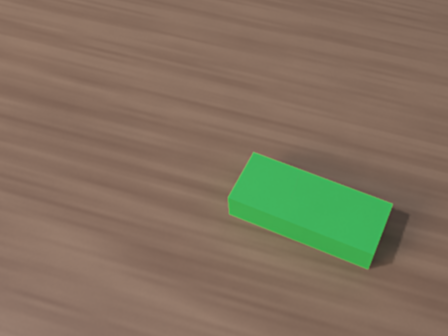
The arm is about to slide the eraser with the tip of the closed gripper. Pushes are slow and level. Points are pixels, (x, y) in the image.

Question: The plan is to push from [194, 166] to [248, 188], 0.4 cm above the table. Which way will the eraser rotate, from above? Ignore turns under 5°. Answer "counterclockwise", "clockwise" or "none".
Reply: none

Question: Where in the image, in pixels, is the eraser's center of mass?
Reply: [309, 209]
